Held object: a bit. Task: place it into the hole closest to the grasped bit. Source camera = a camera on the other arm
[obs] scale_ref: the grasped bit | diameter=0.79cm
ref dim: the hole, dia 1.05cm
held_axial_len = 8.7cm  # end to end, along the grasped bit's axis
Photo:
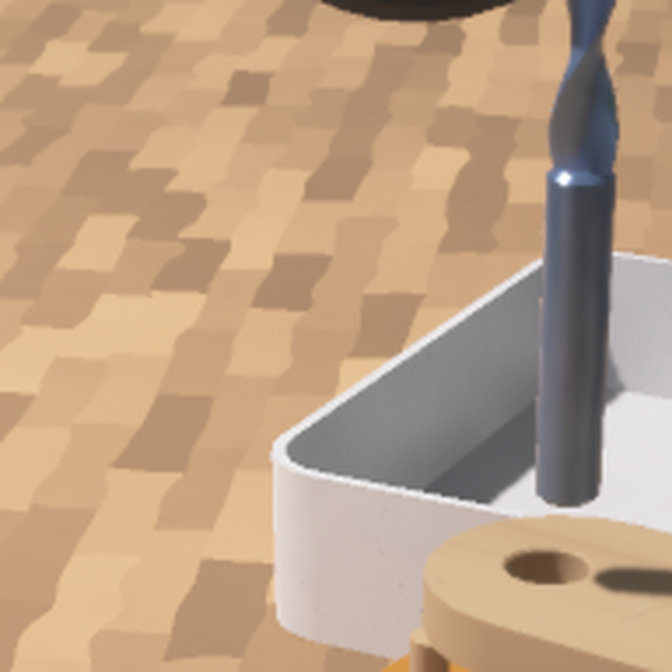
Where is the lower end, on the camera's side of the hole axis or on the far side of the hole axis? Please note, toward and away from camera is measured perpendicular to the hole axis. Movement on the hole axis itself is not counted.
Camera's side
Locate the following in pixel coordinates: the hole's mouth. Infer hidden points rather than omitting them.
(548, 565)
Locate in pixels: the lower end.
(567, 497)
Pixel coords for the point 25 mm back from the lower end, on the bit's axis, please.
(576, 292)
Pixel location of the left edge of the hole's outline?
(505, 564)
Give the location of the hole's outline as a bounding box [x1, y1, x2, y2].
[505, 548, 590, 583]
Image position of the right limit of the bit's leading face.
(593, 498)
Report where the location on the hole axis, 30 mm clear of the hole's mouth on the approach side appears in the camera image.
(557, 328)
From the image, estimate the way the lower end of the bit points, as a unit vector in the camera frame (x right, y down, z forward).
[0.00, 0.84, 0.55]
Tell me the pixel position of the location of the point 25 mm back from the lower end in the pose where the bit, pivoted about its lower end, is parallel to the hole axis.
(576, 292)
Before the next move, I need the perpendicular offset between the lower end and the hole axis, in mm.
3.5
